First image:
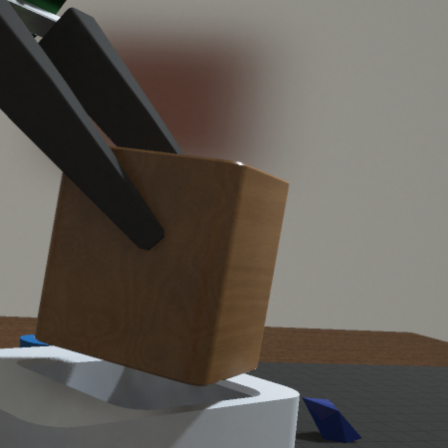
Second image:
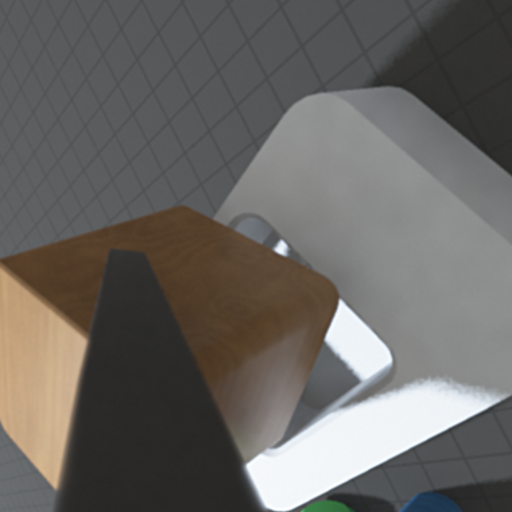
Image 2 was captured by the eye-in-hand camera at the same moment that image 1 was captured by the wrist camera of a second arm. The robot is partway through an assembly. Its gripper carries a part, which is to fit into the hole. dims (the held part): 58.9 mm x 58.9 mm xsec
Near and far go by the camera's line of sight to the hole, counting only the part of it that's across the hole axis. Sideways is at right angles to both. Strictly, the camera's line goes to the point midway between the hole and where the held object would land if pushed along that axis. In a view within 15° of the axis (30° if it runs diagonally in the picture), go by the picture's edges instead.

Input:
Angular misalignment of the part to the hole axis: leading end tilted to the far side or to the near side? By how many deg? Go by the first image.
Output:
1° to the near side

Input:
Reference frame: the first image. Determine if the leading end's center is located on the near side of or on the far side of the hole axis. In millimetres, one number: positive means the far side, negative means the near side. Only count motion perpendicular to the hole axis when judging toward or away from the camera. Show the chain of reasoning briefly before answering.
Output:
The first image: leading end at [147, 354], hole at [135, 376]
The second image: leading end at [226, 324], hole at [256, 344]
Let g be the gap along the axis, d the offset away from the first image's camera, and s the offset to the right in the first image
s ≈ 3.3 mm
In the first image it looks 7.8 mm out along the axis: 0.98 g + 0.22 d = 7.8
In the second image it looks -9.9 mm across the axis (down is positive): 0.82 d - 0.58 s = -9.9
Solving: g = 10.1 mm, d = -9.7 mm
Final answer: -9.7

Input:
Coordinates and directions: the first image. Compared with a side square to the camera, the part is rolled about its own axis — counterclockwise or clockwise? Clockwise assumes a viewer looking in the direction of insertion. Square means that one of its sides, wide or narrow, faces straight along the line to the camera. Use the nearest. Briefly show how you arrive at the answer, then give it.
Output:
Across its leading end, its midline runs from [72, 333] to [232, 377]
Square to the camera, that would run from [62, 336] to [236, 372]
So it's rolled about 22° clockwise
Final answer: clockwise

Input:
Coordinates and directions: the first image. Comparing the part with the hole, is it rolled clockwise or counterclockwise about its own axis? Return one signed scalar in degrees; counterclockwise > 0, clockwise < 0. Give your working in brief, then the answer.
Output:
Across its leading end, its midline runs from [72, 333] to [232, 377]
Matched to the hole, that would run from [91, 333] to [214, 379]
So it's rolled about 21° counterclockwise
Final answer: +21

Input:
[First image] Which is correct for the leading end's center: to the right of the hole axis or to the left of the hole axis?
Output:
right

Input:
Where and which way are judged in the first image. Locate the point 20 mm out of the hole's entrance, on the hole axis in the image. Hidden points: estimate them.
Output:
[141, 319]

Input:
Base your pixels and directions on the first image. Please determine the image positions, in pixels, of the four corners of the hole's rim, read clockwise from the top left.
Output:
[14, 361], [138, 352], [263, 393], [131, 409]

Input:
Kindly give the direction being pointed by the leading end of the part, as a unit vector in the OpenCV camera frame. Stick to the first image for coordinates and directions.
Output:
[-0.17, 0.99, 0.02]

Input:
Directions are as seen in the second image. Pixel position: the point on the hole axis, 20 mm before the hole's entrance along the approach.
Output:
[219, 367]

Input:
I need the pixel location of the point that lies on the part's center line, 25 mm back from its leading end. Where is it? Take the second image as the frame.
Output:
[169, 354]

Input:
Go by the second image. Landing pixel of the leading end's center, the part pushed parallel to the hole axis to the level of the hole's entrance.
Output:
[245, 314]

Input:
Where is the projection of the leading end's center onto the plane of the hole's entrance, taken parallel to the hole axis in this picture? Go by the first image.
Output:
[144, 384]
